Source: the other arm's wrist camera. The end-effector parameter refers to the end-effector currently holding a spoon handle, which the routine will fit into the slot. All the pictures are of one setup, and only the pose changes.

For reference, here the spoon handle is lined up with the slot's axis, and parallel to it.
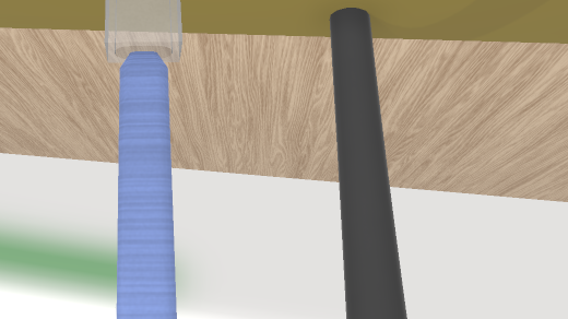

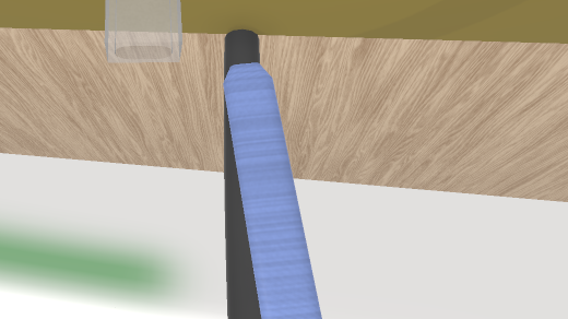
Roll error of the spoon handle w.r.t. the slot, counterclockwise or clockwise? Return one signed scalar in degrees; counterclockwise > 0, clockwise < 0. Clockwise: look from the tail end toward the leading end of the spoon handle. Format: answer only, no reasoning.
1
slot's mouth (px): (143, 52)

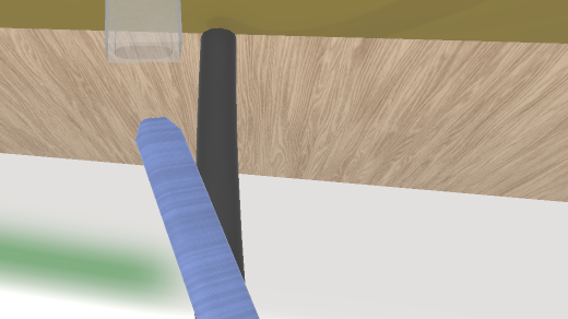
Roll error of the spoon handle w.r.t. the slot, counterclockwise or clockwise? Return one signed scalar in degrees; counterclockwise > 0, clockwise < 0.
-24
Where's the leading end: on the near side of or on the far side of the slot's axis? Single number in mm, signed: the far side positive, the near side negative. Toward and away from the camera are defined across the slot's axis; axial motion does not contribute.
1.1
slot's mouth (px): (143, 52)

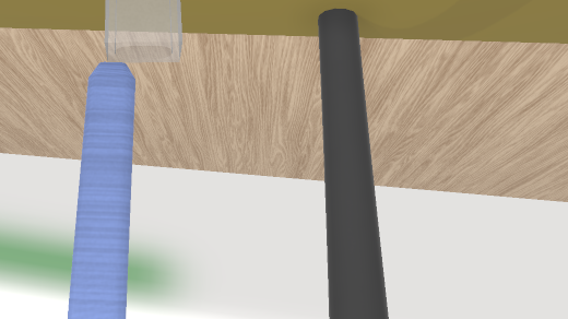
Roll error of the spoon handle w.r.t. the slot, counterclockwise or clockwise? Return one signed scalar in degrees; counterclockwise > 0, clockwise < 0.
0
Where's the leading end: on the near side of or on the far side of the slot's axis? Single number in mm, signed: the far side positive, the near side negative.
3.7
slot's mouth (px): (143, 52)

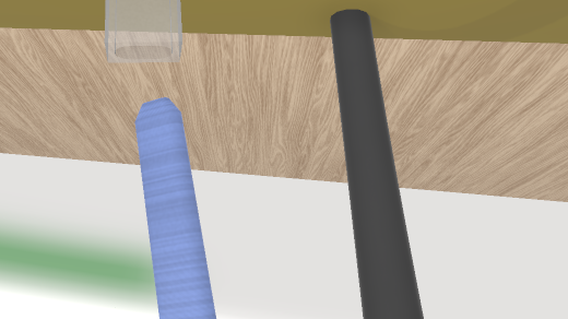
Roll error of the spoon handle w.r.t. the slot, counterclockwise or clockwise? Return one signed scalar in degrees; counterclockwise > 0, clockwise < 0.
27
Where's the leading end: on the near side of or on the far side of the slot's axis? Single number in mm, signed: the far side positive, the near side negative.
2.8
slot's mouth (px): (143, 52)

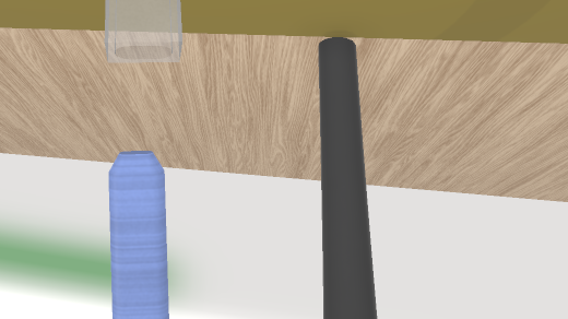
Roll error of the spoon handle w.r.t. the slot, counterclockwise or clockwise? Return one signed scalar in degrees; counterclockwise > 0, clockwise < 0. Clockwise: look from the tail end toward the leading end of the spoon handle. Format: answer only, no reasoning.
-1
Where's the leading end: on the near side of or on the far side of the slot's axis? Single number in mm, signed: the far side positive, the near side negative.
-7.7
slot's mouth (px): (143, 52)

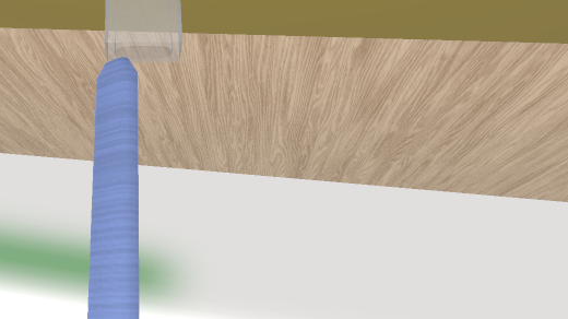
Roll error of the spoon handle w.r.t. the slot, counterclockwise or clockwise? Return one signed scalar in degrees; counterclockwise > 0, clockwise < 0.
41
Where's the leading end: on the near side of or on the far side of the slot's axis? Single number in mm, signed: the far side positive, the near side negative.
0.4
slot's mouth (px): (143, 52)

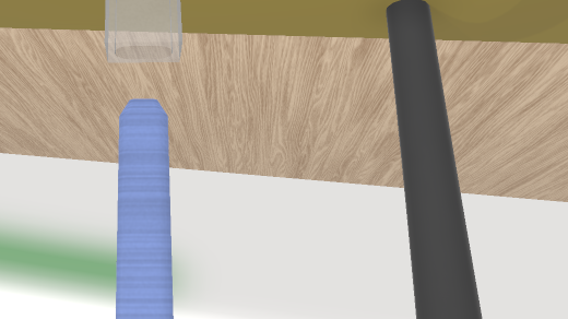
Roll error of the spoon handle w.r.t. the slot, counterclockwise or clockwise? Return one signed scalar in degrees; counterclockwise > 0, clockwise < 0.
-1
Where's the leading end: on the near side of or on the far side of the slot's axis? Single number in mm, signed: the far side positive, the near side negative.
4.6
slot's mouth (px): (143, 52)
